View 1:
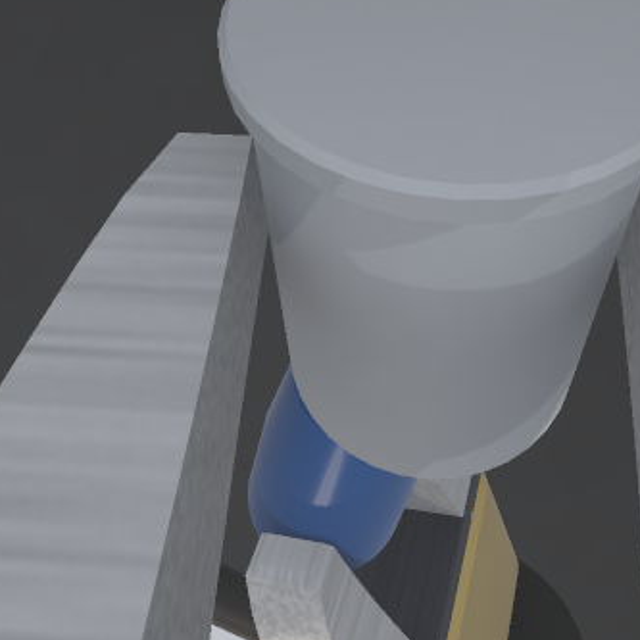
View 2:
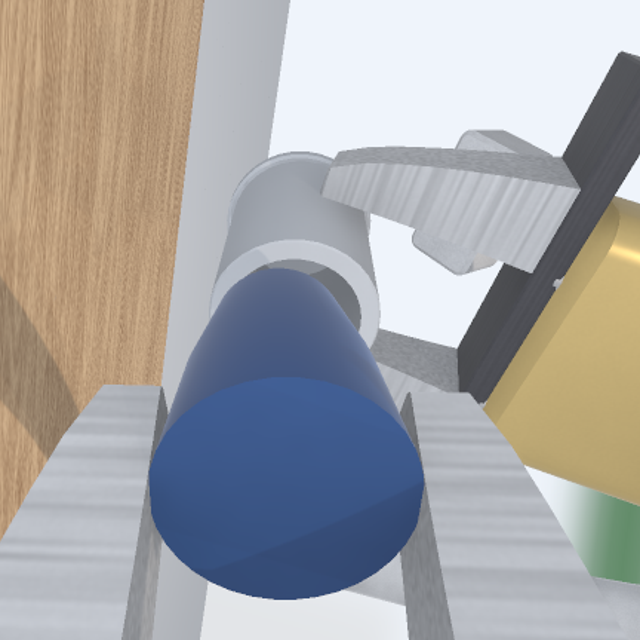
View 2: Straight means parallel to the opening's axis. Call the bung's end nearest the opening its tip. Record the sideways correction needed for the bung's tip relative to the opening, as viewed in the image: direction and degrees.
Right, 3.1°

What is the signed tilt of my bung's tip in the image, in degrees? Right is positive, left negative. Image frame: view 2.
-3.1°

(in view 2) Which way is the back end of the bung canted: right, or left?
It's canted right.

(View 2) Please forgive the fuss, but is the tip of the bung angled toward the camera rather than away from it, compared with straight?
No

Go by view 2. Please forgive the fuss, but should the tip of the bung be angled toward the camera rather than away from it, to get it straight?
Yes

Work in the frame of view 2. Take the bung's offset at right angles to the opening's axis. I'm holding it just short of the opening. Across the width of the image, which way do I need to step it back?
To the right.

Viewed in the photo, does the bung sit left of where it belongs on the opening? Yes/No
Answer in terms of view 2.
Yes

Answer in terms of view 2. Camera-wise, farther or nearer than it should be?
Nearer

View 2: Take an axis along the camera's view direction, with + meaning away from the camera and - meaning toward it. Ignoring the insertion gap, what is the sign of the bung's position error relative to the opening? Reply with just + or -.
-

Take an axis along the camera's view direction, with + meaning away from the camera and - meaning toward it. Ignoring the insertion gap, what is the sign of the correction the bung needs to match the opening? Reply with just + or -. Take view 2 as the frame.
+
